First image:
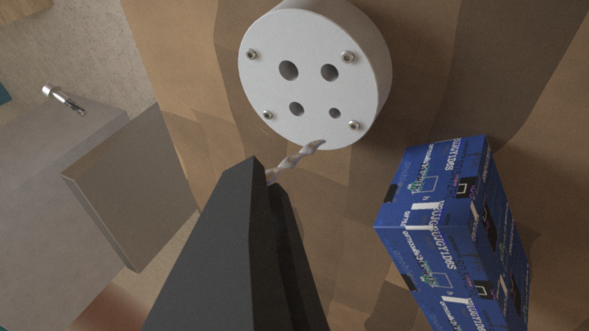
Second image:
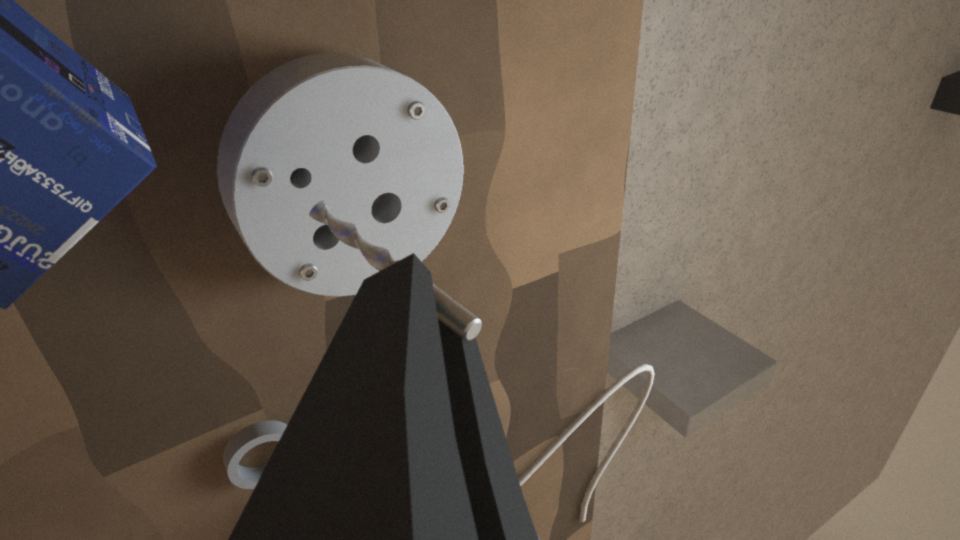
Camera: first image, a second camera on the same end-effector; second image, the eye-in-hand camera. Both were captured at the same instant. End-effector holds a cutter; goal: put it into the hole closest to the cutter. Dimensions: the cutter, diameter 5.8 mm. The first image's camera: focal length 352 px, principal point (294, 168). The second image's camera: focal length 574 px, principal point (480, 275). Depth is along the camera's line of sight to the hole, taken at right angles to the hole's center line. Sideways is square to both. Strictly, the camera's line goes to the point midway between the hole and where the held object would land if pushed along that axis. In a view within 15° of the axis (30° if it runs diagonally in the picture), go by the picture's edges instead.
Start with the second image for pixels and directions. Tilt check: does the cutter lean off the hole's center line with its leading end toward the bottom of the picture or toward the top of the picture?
up
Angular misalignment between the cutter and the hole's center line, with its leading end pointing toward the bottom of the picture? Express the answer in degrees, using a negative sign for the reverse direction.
-8
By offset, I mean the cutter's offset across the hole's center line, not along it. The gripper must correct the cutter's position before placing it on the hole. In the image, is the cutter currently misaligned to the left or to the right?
To the left
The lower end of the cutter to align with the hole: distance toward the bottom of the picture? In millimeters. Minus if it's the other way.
0.0
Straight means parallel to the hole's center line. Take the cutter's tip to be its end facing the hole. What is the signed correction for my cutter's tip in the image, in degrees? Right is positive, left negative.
13°
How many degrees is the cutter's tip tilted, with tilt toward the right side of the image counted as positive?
-13°
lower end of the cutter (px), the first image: (321, 141)
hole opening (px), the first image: (334, 113)
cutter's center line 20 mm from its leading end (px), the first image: (295, 159)
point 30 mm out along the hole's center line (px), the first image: (310, 147)
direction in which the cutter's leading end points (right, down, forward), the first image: [0.63, -0.45, 0.63]
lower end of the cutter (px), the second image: (316, 208)
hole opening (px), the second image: (300, 178)
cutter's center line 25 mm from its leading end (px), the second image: (370, 250)
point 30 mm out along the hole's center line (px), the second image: (334, 214)
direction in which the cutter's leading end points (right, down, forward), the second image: [-0.70, -0.49, 0.52]
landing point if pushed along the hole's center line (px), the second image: (291, 180)
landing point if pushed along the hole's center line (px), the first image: (339, 114)
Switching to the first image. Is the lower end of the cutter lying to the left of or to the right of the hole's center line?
right
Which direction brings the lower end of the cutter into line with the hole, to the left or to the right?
left
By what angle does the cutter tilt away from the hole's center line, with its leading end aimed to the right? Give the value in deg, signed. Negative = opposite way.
+15
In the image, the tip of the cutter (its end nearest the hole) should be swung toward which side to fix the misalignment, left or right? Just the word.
left
